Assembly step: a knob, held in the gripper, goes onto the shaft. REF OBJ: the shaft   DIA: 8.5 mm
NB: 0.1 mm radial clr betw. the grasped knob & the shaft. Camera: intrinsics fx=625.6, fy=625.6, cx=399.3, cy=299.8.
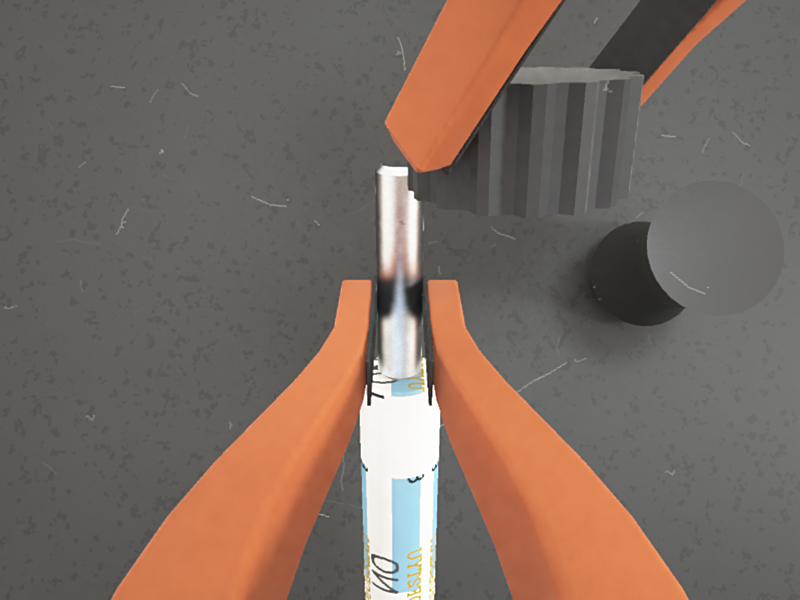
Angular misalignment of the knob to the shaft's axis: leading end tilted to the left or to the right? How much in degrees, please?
1 degree right

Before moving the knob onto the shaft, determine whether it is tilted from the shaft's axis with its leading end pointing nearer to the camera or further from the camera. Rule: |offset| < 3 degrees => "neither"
neither

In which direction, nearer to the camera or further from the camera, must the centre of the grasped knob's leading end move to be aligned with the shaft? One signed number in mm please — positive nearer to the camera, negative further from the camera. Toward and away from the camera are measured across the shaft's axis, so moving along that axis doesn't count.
-18
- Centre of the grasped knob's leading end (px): [515, 187]
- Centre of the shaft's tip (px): [399, 163]
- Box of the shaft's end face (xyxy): [381, 160, 418, 167]
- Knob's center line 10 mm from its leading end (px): [519, 114]
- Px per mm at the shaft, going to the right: 5.9
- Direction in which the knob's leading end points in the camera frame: [0.02, 0.92, 0.40]
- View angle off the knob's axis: 77 degrees

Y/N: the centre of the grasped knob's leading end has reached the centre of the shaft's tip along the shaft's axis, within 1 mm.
Yes
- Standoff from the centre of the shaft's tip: 0 mm
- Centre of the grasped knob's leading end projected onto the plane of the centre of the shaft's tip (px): [515, 191]
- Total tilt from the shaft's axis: 1 degree
